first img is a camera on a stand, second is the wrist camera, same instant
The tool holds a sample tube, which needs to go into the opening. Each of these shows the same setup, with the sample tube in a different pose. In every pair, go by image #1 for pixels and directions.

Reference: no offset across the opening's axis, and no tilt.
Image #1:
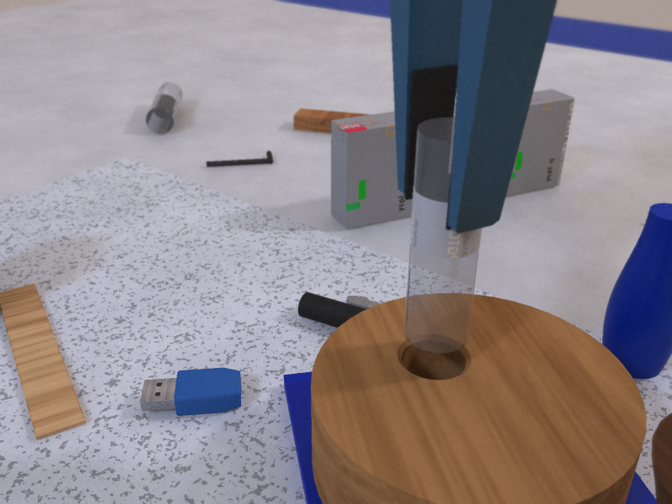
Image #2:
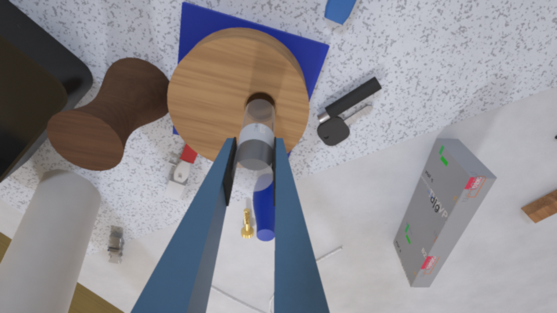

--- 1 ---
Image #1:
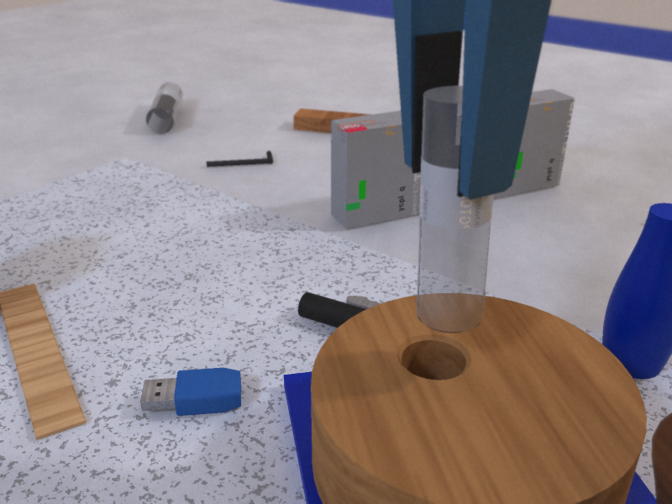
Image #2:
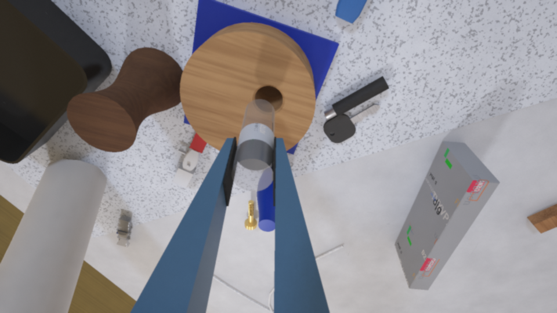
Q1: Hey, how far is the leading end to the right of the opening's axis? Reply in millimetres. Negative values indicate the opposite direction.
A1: 3.4
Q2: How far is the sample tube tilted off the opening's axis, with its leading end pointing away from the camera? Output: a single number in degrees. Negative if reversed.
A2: -2.8
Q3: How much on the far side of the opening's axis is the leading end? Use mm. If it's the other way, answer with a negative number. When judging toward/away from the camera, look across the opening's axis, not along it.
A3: -2.4
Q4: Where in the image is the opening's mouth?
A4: [434, 356]
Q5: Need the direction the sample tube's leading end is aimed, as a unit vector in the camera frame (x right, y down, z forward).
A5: [0.02, 0.90, 0.44]
